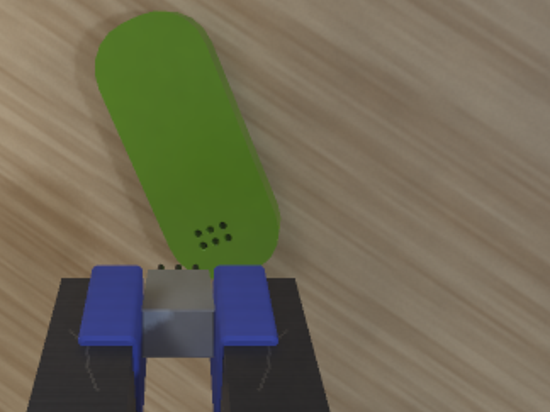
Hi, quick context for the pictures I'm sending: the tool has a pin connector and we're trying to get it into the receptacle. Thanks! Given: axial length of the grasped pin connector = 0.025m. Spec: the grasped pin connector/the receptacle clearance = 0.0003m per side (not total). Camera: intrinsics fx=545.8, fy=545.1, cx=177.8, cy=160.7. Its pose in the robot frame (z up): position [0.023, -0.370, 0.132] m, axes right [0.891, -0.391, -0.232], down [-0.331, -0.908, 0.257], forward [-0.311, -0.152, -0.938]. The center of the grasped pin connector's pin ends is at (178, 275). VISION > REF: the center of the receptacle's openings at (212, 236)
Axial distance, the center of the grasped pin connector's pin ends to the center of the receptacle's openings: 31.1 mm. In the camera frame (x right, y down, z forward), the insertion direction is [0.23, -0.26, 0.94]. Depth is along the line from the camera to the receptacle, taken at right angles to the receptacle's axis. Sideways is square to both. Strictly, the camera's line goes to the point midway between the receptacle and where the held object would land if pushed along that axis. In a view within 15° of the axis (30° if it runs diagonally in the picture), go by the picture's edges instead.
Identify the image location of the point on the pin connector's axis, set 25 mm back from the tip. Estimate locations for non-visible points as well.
(178, 333)

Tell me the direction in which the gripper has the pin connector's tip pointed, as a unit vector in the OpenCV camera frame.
[0.00, -0.16, 0.99]

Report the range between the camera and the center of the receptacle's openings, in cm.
14.2 cm

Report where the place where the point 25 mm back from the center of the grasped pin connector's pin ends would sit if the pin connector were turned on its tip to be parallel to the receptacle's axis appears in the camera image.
(141, 346)

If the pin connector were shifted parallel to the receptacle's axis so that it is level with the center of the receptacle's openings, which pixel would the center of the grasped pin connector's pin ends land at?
(206, 220)

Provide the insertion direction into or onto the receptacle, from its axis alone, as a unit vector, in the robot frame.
[0.00, 0.00, -1.00]

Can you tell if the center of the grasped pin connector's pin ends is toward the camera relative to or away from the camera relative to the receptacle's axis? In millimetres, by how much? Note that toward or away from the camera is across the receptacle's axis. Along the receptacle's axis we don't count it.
toward, 3.1 mm

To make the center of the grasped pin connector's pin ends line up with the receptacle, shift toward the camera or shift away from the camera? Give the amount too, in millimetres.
away, 3.1 mm

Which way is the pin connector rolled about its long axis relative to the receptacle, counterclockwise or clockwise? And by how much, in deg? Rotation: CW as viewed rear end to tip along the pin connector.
clockwise, 23.0 deg

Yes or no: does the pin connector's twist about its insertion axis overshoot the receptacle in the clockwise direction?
Yes

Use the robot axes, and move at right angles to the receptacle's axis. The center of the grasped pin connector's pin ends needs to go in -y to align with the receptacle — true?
yes

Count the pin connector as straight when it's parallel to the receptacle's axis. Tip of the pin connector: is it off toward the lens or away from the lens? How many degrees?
Away from the lens, 11.2°

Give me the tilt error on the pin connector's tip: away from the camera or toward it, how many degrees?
Away from the camera, 11.2°

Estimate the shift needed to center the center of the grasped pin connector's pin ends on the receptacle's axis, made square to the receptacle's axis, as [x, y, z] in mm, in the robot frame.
[-0.1, -4.4, 0.0]

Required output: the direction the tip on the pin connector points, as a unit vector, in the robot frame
[-0.26, -0.01, -0.97]

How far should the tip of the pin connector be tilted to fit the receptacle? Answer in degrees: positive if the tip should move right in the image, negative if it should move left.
+9.8°

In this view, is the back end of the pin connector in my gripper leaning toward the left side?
No
